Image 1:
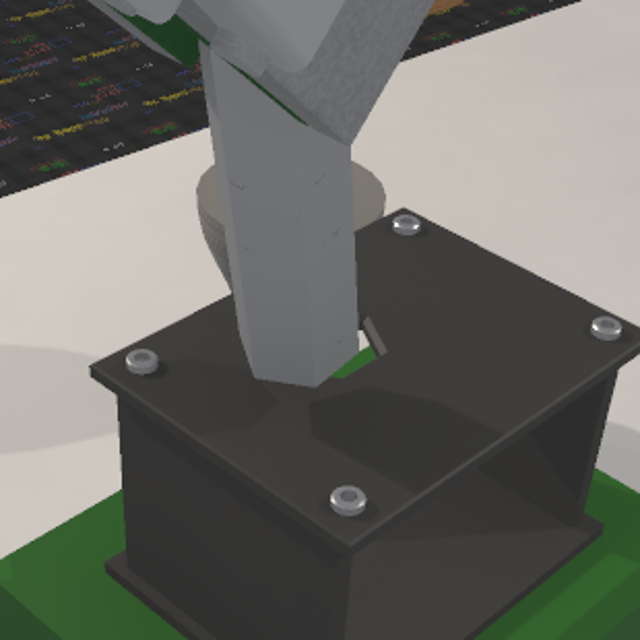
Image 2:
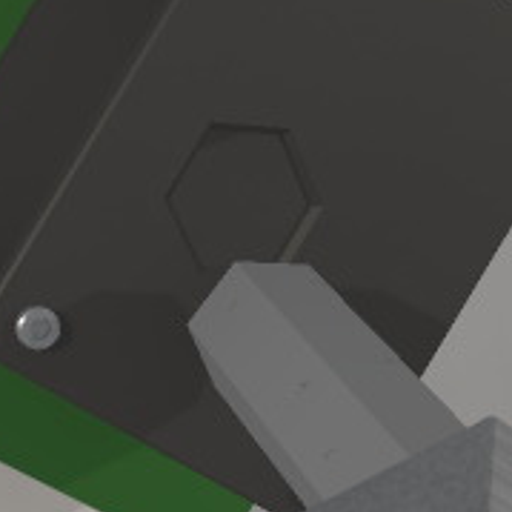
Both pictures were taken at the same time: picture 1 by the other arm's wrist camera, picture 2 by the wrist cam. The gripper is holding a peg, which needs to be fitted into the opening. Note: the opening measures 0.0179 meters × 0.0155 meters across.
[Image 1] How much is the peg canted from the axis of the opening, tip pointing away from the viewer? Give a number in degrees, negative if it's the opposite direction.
12

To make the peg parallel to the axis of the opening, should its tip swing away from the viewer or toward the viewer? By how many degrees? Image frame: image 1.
toward, 12 degrees

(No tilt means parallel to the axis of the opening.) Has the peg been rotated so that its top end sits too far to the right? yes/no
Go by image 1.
no

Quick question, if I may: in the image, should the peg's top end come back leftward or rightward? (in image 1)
It should come back 5° rightward.

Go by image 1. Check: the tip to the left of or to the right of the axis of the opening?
left

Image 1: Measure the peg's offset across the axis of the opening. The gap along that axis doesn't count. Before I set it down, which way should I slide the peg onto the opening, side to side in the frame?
Right

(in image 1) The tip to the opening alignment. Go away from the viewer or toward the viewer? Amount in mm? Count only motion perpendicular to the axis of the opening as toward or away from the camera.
away, 12.1 mm

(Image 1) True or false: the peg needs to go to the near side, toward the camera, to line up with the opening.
False

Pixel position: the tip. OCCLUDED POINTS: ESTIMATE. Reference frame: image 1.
[299, 345]

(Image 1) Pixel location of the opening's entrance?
[323, 340]

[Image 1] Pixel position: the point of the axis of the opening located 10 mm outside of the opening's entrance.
[327, 284]

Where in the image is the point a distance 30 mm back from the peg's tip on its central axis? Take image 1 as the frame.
[283, 180]

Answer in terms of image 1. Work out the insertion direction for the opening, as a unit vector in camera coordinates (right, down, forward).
[-0.05, 0.75, 0.66]

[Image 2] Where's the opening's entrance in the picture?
[246, 202]

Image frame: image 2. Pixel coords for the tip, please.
[259, 324]

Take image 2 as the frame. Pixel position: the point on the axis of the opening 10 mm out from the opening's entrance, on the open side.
[285, 216]

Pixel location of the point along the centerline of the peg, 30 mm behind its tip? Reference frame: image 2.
[369, 452]

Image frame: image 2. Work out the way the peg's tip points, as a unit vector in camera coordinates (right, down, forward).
[-0.48, -0.53, 0.70]

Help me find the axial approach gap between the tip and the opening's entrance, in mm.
7.3 mm

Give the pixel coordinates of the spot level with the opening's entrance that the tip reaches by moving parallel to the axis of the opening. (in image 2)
[232, 311]

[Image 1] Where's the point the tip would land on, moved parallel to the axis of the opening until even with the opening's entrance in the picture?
[297, 386]
